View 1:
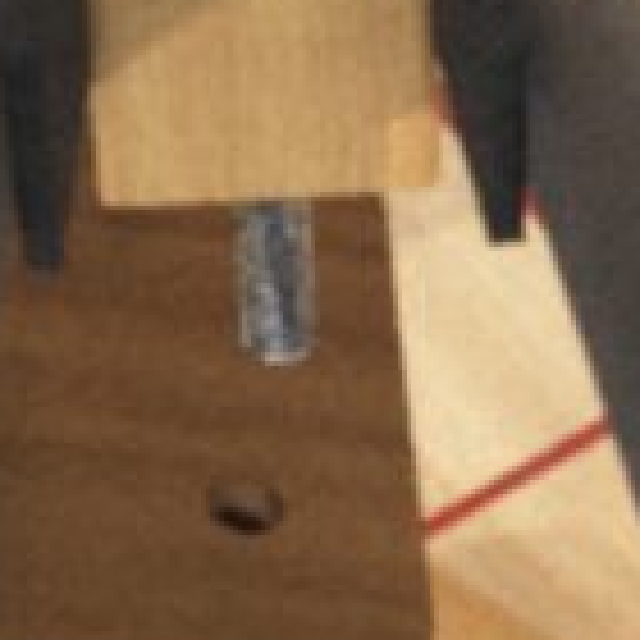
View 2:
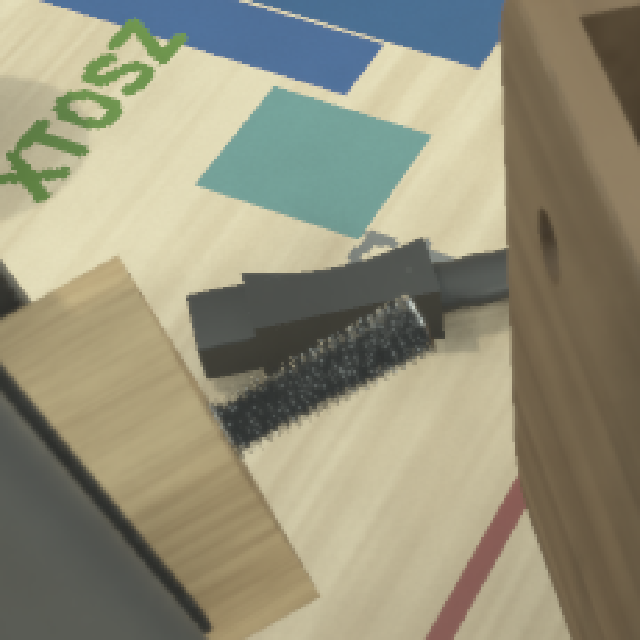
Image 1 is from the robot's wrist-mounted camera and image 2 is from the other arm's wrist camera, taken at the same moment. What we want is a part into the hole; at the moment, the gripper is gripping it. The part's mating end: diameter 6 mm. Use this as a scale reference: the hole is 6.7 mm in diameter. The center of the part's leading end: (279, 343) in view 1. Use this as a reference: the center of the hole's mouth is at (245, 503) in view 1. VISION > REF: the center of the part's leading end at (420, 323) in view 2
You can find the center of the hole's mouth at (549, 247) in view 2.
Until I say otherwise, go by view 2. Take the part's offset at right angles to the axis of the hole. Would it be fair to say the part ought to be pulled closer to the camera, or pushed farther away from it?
pulled
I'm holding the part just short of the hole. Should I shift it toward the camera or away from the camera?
I should shift it toward the camera.
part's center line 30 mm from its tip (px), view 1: (259, 5)
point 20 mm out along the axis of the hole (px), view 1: (290, 316)
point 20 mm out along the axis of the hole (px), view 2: (319, 297)
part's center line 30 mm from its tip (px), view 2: (121, 489)
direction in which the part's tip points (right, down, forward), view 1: [0.07, 0.93, 0.35]
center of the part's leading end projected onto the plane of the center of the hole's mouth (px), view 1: (254, 447)
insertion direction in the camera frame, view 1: [-0.16, 0.86, 0.49]
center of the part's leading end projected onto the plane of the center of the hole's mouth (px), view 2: (546, 295)
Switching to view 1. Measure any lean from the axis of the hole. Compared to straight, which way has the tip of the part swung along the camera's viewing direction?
Toward the camera
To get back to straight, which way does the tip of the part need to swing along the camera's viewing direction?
Away from the camera
